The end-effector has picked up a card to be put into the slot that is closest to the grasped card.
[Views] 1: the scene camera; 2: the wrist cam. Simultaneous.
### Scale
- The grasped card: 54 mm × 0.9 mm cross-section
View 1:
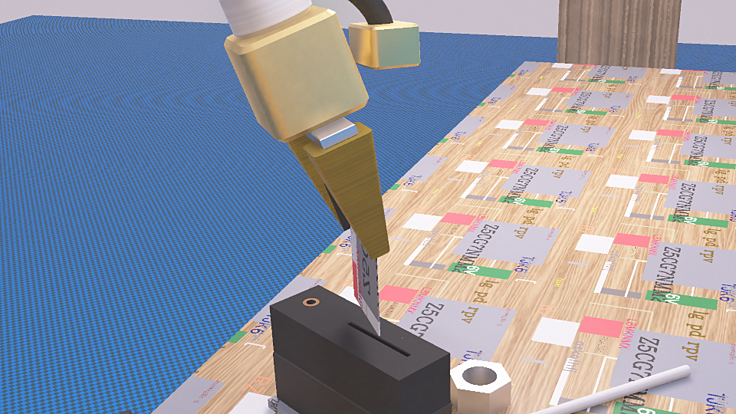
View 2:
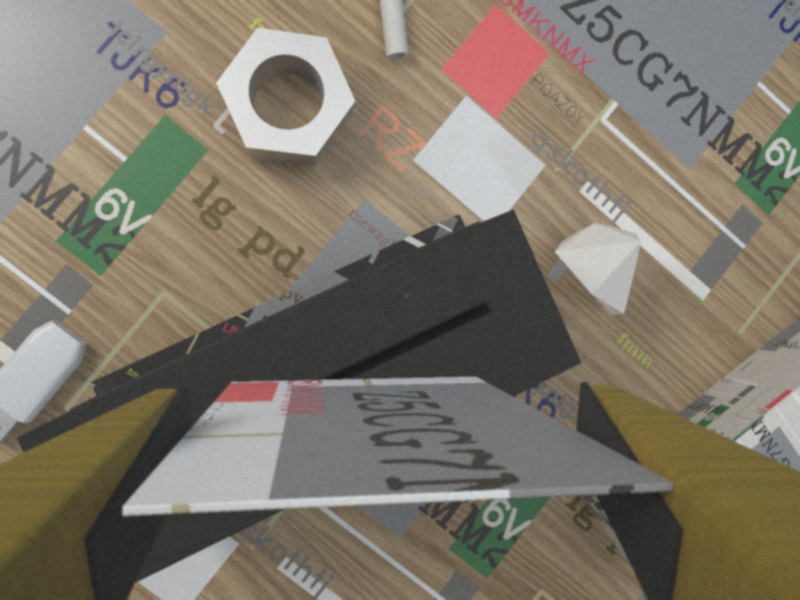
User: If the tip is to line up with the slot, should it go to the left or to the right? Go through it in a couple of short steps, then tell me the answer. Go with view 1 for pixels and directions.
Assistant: Tip at [366, 315], slot at [377, 338]
Gap along the axis ≈ 12.9 mm
Pushed straight in, it lands at [367, 333]
Its miss has a component of 10.2 px to the left
Scale that way ≈ 1.6 px/mm
Offset = 10.2 / 1.6 = 6.4 mm
=> Right

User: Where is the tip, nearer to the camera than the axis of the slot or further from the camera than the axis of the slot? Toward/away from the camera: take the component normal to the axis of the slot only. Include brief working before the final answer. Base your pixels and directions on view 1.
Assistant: Tip at [366, 315], slot at [377, 338]
Gap along the axis ≈ 12.9 mm
Pushed straight in, it lands at [367, 333]
Its miss has a component of 5.5 px further from the camera
Scale that way ≈ 0.82 px/mm
Offset = 5.5 / 0.82 = 6.7 mm
=> Further

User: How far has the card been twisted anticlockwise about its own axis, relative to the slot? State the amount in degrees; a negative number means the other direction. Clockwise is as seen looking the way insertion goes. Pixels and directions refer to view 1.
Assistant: -24

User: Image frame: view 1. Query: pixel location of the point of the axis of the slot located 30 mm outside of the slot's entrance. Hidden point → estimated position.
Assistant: [376, 295]

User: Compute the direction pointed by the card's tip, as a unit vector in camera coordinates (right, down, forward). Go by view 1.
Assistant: [0.04, 0.92, 0.38]

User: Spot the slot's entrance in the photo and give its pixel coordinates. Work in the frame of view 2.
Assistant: [386, 355]

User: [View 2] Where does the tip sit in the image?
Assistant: [356, 381]

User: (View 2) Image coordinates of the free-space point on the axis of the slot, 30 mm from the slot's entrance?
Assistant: [403, 370]

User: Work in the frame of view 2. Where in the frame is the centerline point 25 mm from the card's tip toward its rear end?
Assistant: [365, 399]

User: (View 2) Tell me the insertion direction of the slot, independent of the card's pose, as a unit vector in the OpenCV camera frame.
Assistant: [-0.13, -0.02, 0.99]

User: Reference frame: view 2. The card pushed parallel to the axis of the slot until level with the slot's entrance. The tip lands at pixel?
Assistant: [353, 374]

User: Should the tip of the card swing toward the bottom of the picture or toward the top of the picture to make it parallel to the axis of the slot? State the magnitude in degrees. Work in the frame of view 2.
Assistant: 0°
